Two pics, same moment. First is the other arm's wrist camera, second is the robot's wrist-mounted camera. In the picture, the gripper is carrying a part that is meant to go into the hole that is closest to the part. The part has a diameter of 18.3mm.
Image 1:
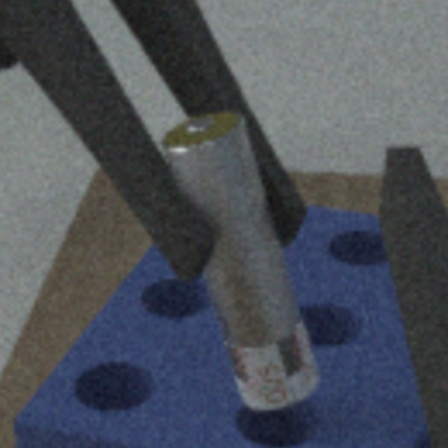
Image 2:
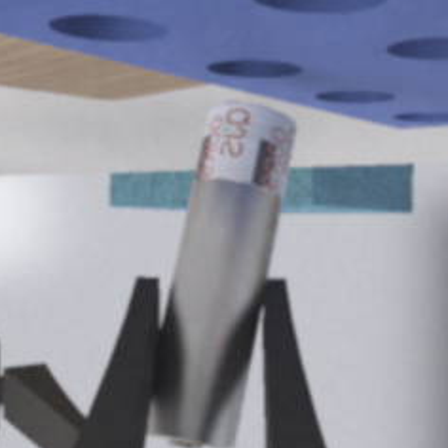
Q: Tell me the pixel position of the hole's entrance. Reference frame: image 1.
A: [277, 420]
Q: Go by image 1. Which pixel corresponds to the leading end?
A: [280, 386]
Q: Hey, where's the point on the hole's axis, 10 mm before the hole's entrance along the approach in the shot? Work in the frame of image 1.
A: [278, 384]
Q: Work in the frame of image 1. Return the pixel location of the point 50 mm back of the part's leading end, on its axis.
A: [220, 191]
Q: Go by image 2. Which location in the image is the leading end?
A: [253, 118]
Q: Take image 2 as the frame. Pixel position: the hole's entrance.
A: [254, 69]
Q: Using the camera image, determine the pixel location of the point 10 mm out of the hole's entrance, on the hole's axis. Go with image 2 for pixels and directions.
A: [253, 118]
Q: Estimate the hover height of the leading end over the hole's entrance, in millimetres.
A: 9.9 mm
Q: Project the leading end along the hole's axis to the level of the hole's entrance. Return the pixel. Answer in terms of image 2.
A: [254, 70]
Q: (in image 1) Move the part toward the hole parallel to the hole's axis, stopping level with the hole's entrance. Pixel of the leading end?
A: [280, 422]
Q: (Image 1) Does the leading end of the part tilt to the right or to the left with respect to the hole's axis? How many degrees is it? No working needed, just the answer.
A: Right, 16°
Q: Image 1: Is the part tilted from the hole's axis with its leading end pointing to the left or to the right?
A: Right
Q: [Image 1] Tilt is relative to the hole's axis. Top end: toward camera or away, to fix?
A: toward
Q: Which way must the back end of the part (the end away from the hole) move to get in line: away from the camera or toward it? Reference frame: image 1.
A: Toward it
